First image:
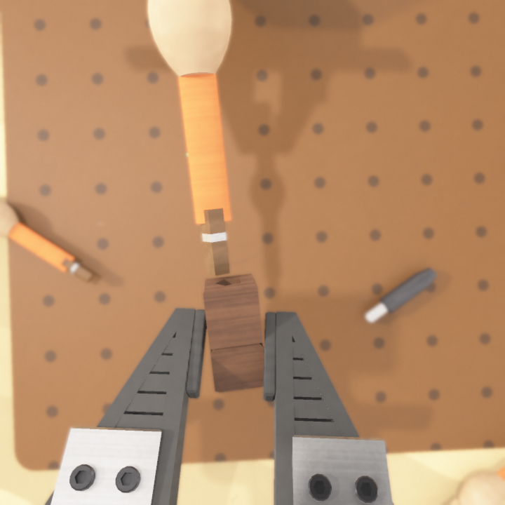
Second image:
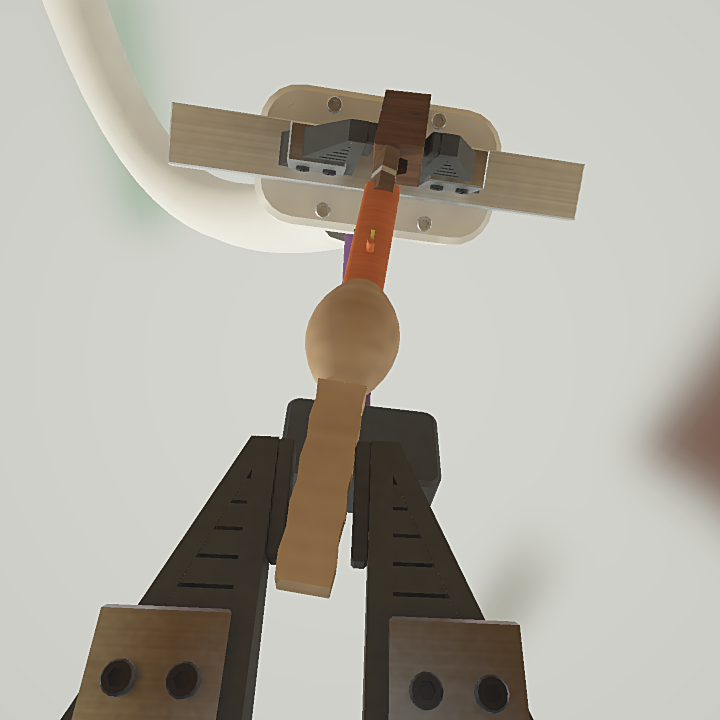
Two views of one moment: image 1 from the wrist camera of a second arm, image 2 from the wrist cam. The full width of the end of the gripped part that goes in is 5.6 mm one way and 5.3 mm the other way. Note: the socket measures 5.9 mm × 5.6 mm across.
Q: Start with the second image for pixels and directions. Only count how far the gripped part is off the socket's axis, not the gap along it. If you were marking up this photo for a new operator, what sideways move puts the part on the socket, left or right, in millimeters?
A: Right, 2.2 mm
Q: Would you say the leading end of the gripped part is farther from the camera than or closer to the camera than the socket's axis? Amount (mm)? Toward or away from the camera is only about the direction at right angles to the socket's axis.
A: 3.6 mm closer
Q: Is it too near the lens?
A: Yes
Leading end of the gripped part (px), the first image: (219, 272)
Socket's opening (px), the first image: (229, 281)
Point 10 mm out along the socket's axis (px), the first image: (224, 238)
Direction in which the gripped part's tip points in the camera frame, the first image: [0.10, 0.98, 0.19]
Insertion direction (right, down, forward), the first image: [0.10, 0.98, 0.19]
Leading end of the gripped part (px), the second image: (389, 155)
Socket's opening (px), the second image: (396, 165)
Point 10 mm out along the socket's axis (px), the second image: (391, 192)
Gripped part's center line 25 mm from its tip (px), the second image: (374, 227)
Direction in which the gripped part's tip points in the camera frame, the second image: [0.15, -0.80, 0.58]
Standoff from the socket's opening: 1.4 mm
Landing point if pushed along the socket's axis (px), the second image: (390, 151)
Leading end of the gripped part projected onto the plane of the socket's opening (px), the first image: (220, 278)
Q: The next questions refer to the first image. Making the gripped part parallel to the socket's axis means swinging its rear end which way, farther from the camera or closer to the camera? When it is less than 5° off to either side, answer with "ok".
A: ok
